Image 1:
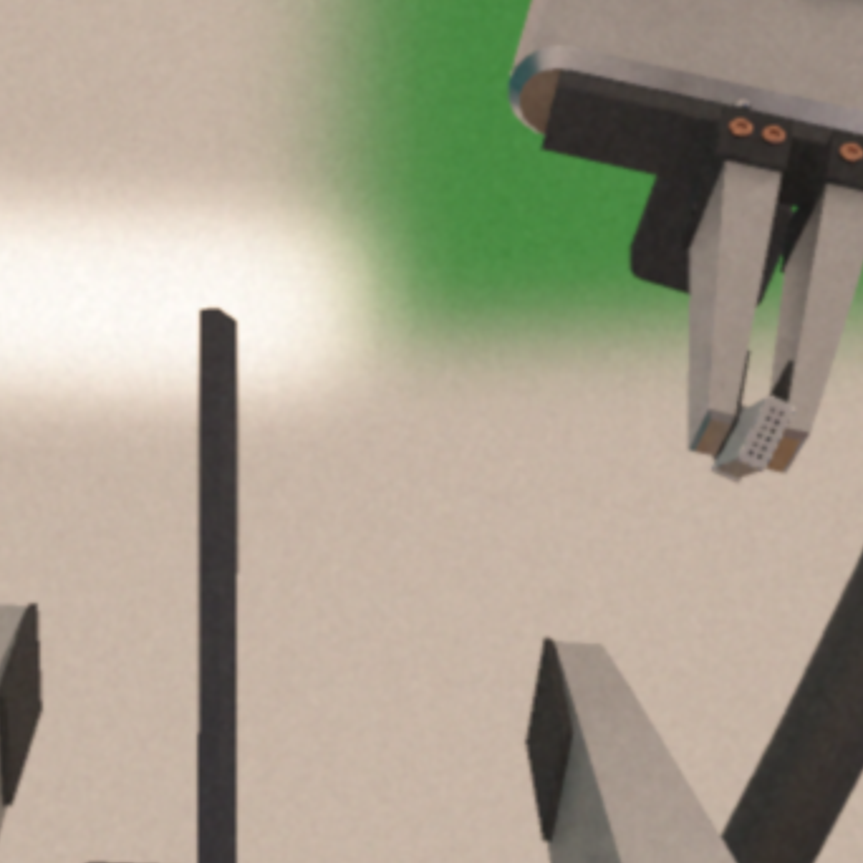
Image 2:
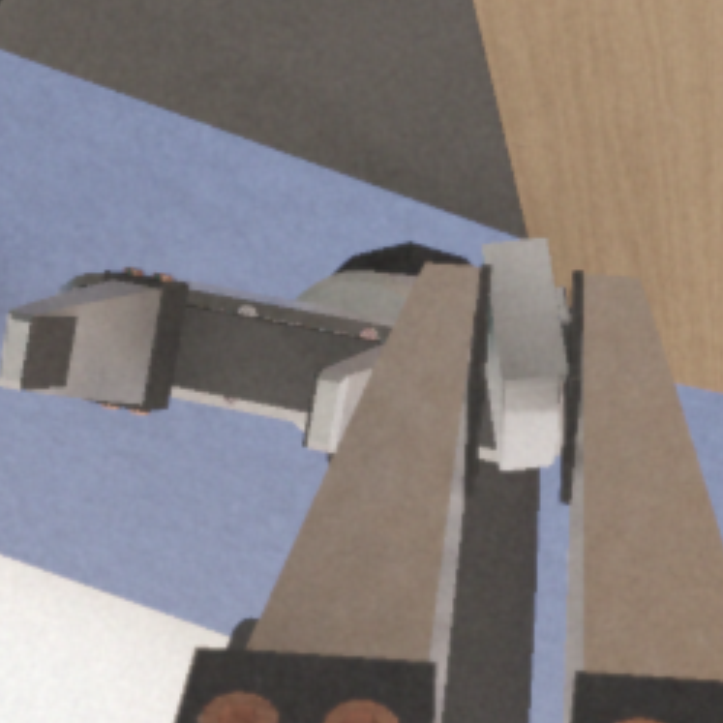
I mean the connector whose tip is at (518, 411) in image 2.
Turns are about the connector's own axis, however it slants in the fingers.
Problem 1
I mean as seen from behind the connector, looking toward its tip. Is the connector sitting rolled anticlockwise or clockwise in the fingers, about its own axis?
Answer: anticlockwise
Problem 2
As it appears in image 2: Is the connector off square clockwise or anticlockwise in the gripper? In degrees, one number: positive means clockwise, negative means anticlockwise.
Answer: -11
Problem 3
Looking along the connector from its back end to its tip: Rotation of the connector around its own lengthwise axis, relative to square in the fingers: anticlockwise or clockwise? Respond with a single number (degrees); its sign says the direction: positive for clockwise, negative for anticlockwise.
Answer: -11
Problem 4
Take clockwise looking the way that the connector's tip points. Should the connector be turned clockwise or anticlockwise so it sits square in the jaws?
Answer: clockwise
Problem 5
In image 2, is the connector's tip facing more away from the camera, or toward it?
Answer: away
